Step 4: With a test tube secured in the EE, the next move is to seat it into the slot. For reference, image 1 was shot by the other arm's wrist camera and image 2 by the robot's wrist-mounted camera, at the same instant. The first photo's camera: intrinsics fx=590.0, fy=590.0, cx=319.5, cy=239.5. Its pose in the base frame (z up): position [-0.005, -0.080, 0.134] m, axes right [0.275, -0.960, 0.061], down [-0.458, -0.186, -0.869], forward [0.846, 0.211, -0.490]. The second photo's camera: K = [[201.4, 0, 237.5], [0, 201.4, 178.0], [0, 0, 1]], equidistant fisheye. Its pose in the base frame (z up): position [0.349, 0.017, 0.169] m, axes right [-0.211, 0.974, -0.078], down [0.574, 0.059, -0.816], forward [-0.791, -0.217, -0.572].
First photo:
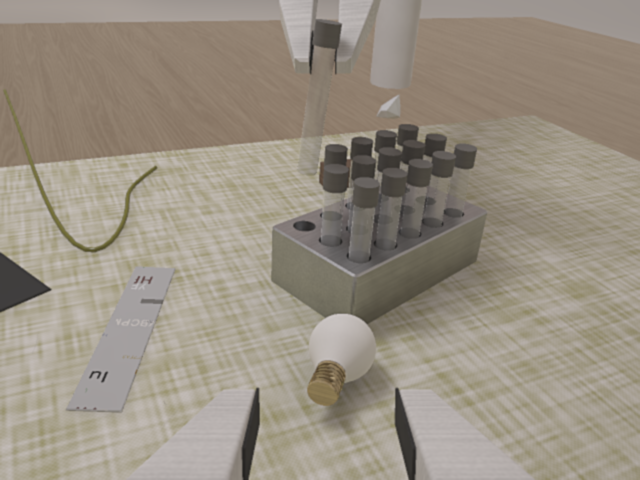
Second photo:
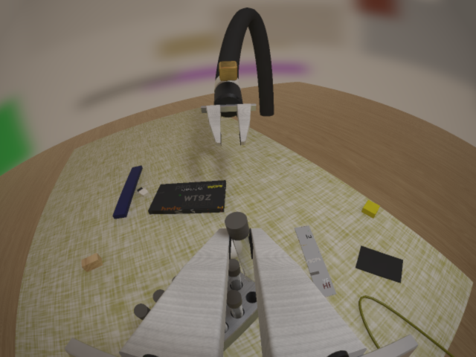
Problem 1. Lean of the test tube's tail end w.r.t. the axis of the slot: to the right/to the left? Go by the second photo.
Left

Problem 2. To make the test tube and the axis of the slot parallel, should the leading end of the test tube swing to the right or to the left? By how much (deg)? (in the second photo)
4.9 degrees left

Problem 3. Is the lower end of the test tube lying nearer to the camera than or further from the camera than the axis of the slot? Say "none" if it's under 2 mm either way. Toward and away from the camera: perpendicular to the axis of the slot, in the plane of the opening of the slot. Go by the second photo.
Further

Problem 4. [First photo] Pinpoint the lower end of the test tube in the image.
(306, 172)

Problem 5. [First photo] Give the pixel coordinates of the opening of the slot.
(304, 226)

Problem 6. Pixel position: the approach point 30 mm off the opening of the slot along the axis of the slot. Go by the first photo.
(307, 177)

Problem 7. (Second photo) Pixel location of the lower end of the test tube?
(251, 276)

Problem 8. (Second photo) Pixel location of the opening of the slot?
(252, 297)

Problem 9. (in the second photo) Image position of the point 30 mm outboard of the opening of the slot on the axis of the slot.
(251, 285)

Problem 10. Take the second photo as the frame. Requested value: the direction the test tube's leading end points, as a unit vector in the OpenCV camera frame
[0.16, 0.78, 0.60]

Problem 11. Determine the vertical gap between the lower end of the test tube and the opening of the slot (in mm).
35.2

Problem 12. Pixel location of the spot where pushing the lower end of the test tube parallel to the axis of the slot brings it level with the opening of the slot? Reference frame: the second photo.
(252, 292)

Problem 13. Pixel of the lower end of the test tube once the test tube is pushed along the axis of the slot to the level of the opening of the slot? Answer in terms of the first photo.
(303, 230)

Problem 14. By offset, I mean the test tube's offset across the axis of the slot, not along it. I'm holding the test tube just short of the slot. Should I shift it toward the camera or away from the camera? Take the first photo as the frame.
I should shift it away from the camera.

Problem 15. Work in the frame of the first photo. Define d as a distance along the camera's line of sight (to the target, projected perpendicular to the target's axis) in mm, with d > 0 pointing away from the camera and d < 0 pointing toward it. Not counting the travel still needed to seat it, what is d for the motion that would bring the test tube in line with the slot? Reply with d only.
5.7
